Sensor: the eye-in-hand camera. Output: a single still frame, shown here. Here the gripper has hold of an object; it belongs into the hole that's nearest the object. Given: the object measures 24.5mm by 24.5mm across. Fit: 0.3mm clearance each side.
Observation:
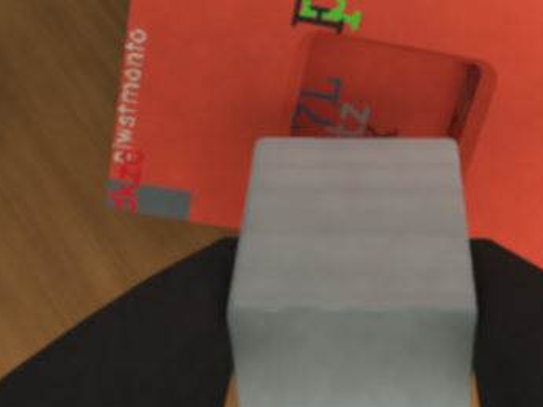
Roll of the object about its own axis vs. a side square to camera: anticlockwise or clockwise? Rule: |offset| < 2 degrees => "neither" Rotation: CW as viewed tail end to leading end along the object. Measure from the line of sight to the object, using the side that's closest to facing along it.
neither
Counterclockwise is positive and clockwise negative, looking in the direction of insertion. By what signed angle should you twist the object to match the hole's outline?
-13°
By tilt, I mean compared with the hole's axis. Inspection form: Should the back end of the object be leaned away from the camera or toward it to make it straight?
The back end should be leaned 5° toward the camera.
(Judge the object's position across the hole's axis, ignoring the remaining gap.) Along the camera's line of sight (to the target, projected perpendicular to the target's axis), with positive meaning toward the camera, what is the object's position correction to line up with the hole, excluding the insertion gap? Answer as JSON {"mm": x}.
{"mm": -1}
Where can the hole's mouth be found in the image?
(379, 129)
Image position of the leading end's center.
(356, 210)
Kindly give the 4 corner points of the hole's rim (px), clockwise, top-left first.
(311, 40), (486, 73), (441, 209), (279, 182)
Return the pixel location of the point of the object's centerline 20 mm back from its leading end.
(353, 347)
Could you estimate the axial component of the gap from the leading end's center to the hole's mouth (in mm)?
18 mm
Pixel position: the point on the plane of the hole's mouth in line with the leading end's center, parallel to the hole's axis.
(356, 126)
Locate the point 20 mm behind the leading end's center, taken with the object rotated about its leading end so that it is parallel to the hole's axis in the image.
(357, 335)
